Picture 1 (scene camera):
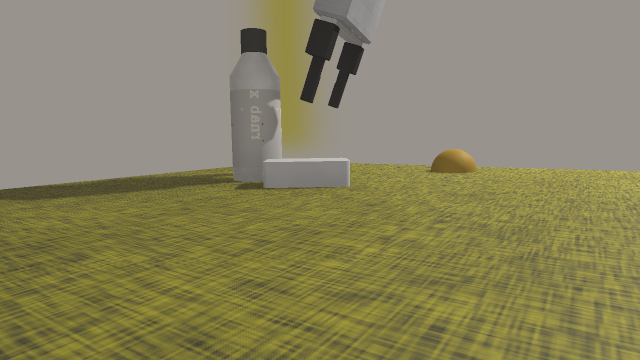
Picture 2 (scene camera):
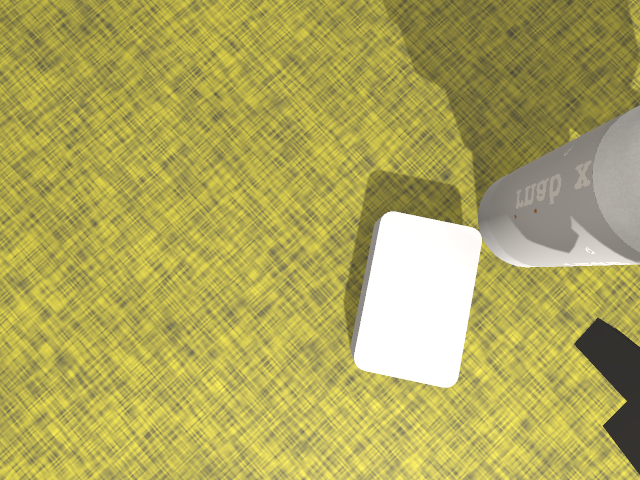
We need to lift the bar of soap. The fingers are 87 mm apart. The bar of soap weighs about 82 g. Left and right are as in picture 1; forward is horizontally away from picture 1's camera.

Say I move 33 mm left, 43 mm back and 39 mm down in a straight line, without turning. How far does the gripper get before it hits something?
All the way
